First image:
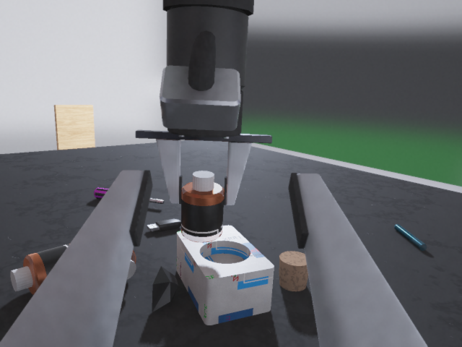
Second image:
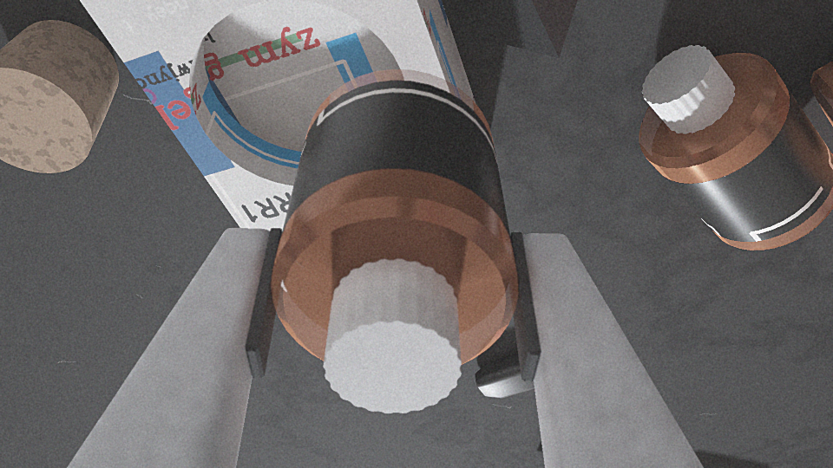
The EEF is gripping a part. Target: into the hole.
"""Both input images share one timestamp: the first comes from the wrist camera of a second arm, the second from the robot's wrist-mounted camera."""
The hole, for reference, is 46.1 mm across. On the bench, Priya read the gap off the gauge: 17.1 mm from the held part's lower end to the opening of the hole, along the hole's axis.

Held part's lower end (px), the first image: (201, 233)
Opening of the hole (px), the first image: (225, 251)
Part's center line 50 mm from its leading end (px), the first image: (203, 180)
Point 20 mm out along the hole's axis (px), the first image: (226, 230)
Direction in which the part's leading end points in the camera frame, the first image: [-0.05, 0.94, 0.33]
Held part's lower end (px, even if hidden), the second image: (399, 151)
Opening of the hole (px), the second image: (300, 103)
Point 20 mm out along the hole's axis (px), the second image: (287, 160)
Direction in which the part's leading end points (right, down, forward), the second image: [0.00, -0.61, 0.79]
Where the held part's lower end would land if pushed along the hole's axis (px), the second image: (400, 104)
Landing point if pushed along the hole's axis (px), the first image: (201, 251)

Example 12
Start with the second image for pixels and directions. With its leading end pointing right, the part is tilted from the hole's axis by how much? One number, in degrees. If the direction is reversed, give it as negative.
1.0

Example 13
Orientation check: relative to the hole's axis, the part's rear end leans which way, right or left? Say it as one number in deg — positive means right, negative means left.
-1.0

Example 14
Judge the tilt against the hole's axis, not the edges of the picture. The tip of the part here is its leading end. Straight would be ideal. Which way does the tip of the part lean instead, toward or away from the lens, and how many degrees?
Away from the lens, 5.2°

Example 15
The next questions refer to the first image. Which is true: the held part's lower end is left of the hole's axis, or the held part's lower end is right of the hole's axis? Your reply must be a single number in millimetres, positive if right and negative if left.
-21

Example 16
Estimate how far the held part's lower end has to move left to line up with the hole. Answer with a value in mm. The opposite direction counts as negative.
-21
